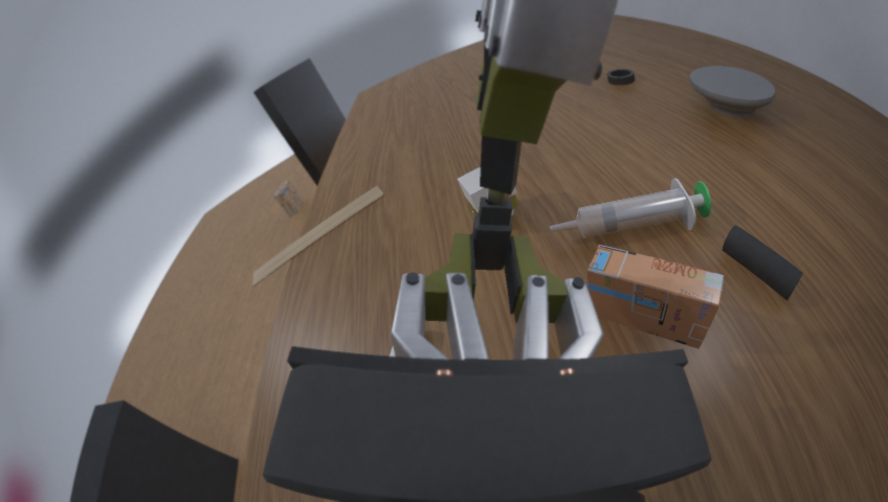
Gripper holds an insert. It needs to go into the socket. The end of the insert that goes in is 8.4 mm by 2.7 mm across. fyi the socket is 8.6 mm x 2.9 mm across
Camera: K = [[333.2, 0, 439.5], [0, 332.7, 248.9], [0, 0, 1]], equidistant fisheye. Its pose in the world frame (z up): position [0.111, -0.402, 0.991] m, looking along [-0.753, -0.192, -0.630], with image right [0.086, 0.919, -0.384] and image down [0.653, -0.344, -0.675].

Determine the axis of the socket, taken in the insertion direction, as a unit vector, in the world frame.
[-0.11, -0.39, -0.92]
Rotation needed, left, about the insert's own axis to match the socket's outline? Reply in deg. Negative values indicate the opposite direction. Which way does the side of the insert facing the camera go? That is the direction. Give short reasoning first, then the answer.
Across its tip, its midline runs from [486, 199] to [507, 204]
Matched to the socket, that would run from [485, 201] to [507, 202]
So it's rolled about 24° left
Answer: -24
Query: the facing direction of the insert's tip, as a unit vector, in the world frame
[-0.11, -0.34, -0.93]
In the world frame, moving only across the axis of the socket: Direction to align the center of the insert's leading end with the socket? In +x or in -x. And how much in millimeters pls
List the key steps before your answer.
Move right ≈ 0.0 mm, along [0.30, 0.87, -0.40]
Move away from the camera ≈ 0.0 mm, along [-0.95, 0.32, -0.02]
x: 0.0 × 0.3 + 0.0 × -0.95 = 0.0 mm
Answer: 0.0 mm
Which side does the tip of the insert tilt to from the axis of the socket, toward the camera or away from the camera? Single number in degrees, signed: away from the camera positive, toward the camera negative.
1
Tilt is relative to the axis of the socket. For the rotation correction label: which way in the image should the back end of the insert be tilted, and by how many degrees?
Right, 3°
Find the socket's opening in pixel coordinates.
[496, 202]
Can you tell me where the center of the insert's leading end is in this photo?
[496, 201]
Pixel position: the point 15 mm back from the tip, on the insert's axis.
[499, 167]
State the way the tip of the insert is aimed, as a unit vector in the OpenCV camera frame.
[0.04, 0.68, 0.73]
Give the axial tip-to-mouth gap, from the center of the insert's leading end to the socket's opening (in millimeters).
0.3 mm
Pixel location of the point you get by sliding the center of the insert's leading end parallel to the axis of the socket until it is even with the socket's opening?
[496, 202]
